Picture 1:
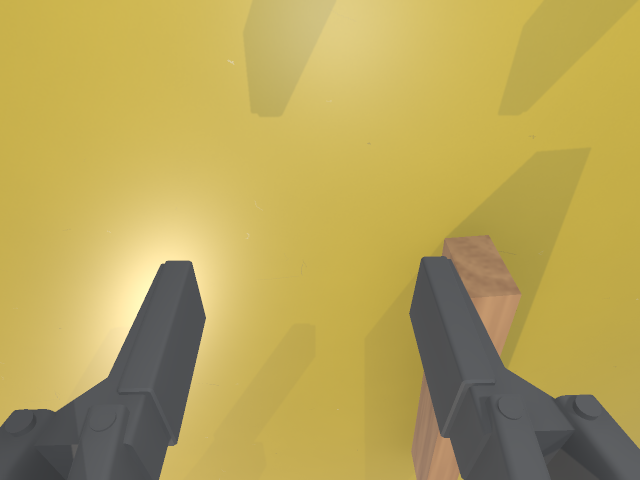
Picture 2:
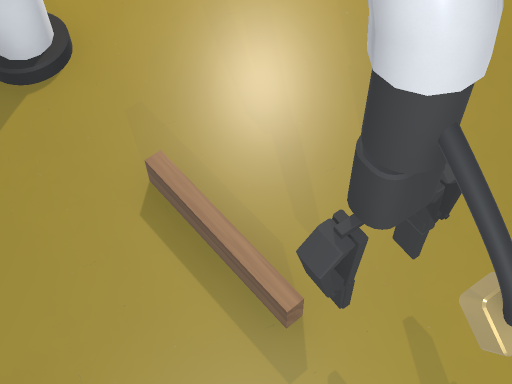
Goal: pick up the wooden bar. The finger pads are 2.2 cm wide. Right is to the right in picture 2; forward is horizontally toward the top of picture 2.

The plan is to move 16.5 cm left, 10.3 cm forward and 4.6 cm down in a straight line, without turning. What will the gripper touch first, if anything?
The wooden bar
